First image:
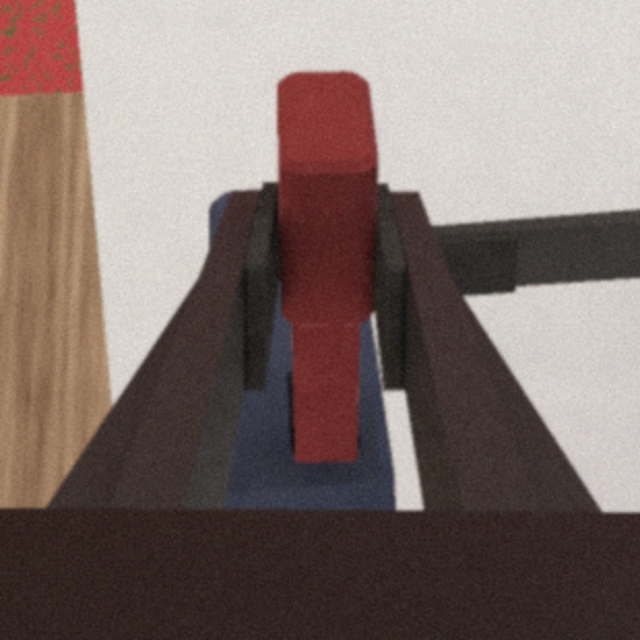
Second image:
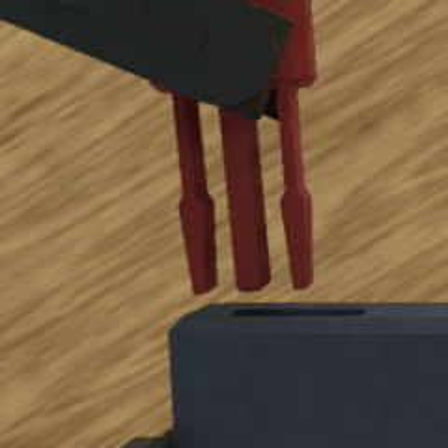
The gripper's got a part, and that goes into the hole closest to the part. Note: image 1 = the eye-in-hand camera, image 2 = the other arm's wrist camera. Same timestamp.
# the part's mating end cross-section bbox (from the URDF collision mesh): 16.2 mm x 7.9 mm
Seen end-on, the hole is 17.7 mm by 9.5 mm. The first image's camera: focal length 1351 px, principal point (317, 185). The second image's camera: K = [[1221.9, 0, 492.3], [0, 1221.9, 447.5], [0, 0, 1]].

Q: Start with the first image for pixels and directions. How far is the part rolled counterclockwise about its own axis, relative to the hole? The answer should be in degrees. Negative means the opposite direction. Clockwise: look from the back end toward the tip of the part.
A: -1

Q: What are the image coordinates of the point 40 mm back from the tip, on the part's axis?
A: (325, 177)

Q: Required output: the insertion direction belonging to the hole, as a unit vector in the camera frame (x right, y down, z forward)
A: [0.05, 0.83, 0.55]

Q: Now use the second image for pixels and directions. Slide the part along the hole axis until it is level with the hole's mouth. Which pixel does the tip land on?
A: (255, 312)

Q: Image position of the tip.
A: (254, 288)

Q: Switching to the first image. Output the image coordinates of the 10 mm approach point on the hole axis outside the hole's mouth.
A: (318, 354)

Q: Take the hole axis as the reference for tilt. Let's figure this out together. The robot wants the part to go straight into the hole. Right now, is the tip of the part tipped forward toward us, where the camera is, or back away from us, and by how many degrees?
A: Back away from us, 3 degrees.

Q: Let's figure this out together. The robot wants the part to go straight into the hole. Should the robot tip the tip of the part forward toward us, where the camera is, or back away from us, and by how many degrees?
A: Forward toward us, 3 degrees.

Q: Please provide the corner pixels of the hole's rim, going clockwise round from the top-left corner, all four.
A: (285, 369), (351, 364), (362, 452), (291, 458)

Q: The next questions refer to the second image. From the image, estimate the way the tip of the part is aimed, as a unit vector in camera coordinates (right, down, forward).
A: [0.04, 0.97, 0.26]

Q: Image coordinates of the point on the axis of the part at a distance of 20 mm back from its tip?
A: (239, 131)

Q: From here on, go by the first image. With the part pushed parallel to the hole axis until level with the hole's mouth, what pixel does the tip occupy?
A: (325, 437)

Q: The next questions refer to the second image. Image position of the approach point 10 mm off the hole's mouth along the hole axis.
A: (295, 236)

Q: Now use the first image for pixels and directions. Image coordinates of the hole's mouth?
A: (322, 409)

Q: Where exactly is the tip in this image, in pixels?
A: (324, 420)

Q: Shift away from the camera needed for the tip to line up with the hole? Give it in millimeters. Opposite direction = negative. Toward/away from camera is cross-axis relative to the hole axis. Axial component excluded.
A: 6

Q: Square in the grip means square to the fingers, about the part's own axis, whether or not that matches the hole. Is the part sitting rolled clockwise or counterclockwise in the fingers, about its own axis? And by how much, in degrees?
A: counterclockwise, 3 degrees

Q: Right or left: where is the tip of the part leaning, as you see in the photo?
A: left

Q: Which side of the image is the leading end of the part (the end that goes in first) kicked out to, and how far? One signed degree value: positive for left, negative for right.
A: 3°

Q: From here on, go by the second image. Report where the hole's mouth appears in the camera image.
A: (297, 312)
